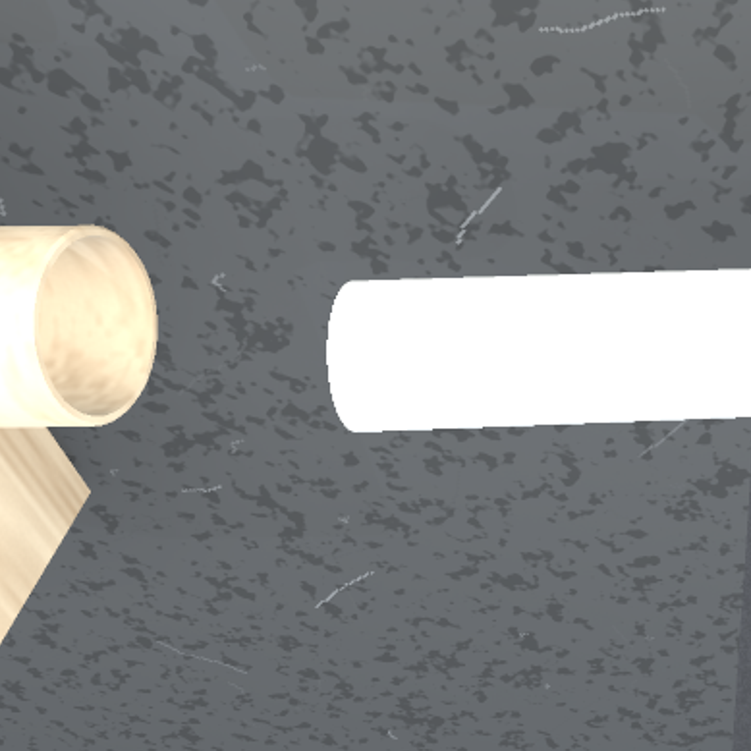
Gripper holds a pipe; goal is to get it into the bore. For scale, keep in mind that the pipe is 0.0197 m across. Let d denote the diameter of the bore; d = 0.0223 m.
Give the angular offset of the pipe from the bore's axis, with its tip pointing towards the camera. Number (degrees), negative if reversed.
2.5
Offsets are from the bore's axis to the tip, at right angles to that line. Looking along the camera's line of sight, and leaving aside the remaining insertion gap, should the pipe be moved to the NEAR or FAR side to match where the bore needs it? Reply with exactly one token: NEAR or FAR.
NEAR
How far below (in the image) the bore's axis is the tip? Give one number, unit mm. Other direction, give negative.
4.3
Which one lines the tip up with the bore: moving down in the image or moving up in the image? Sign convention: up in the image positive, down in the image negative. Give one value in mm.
4.3
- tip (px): (356, 356)
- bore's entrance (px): (100, 325)
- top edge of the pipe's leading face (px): (354, 281)
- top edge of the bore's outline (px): (100, 235)
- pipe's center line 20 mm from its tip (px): (511, 351)
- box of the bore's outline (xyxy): [39, 235, 153, 415]
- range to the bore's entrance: 16.3 cm
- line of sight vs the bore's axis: 57.9°
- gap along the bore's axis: 28.0 mm
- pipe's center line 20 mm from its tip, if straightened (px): (509, 354)
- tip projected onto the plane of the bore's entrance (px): (140, 359)
